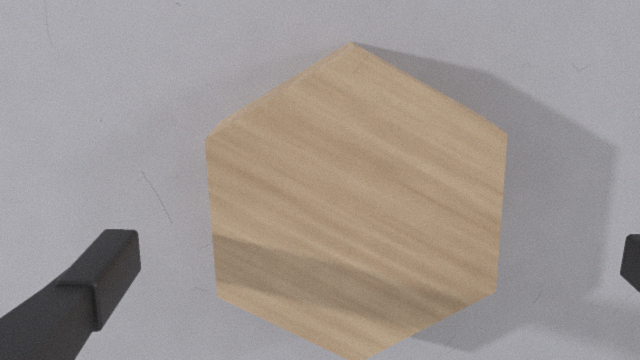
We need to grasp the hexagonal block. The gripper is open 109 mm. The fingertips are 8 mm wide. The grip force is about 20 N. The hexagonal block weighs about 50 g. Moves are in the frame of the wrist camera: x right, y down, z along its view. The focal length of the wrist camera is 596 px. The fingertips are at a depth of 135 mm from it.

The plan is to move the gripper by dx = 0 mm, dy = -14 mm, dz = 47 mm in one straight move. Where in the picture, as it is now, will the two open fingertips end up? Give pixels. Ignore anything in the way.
(187, 185) and (543, 188)

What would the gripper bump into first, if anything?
The table

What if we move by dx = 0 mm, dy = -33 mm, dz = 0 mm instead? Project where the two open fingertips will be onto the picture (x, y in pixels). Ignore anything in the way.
(140, 106) and (621, 111)

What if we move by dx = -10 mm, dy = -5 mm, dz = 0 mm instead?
(96, 226) and (577, 230)

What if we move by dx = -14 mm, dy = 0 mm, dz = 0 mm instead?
(78, 250) and (559, 254)
